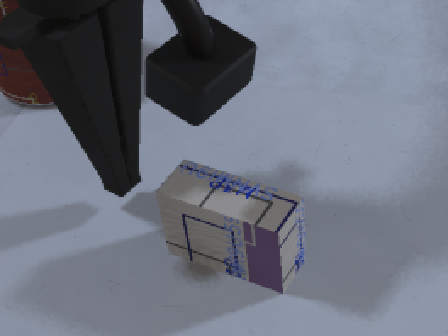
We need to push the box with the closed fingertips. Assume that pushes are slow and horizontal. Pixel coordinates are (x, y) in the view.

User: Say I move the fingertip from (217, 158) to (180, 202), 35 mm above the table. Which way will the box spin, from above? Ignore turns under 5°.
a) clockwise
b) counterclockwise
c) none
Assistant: b
